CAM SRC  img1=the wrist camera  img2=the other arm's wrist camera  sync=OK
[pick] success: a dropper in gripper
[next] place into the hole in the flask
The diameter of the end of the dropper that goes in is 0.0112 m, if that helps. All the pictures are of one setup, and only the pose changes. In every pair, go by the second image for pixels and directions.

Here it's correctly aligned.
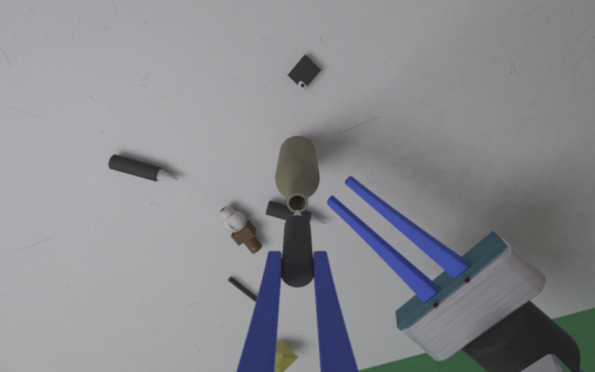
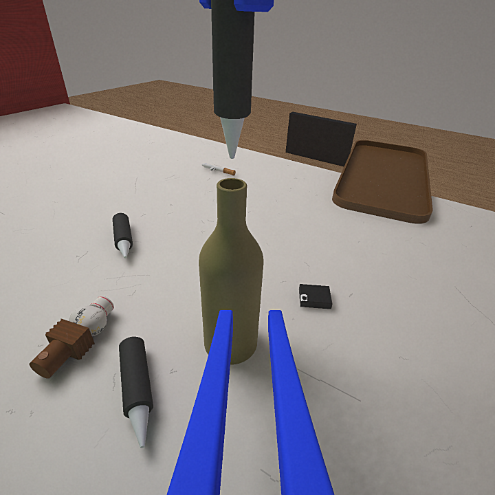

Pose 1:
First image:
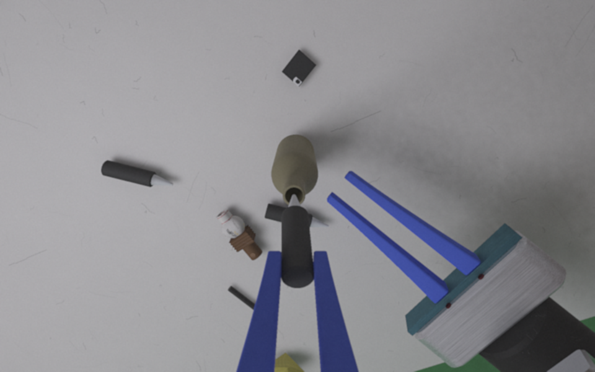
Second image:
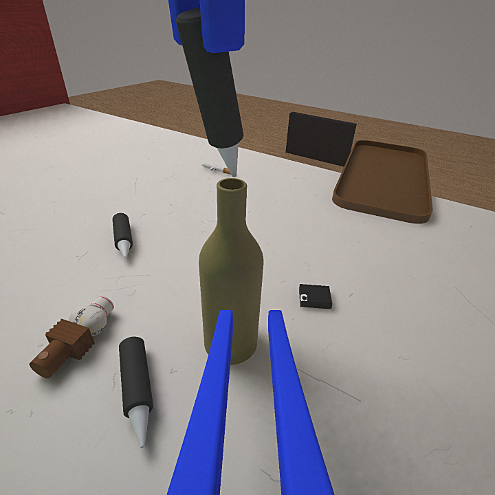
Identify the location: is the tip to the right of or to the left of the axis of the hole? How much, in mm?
Right, 1 mm
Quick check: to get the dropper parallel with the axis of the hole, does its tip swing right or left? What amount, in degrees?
Left, 11 degrees
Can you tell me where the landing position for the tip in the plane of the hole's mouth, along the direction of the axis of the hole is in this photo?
(234, 183)
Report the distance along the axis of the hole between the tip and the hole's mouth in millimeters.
4 mm
